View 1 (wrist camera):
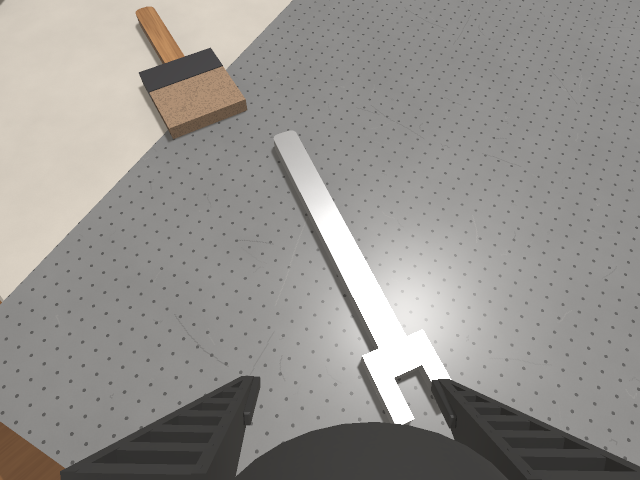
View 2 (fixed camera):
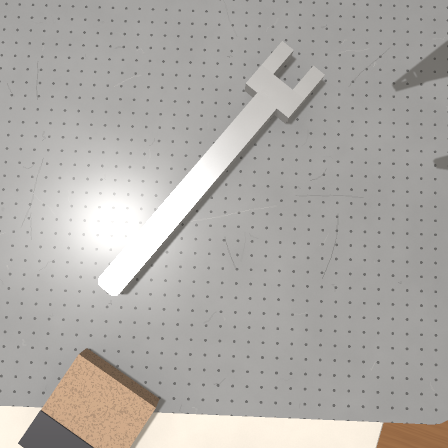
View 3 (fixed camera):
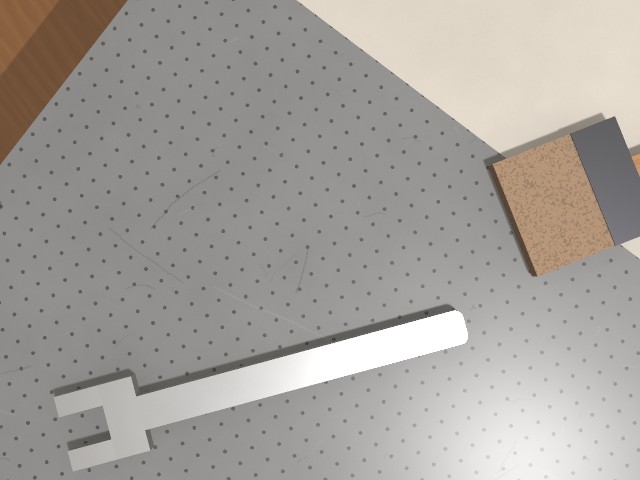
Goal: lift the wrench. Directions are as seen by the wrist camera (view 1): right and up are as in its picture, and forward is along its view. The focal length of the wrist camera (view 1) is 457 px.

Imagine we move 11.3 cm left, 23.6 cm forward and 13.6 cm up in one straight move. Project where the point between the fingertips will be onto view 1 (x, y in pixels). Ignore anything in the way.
[197, 136]

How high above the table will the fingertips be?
-1.7 cm

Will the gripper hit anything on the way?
Yes

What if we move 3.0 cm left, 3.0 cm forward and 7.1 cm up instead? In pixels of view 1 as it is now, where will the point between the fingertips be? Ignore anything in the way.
[265, 182]

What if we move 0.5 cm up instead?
[345, 368]

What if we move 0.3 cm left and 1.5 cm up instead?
[335, 337]

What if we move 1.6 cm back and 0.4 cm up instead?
[348, 384]
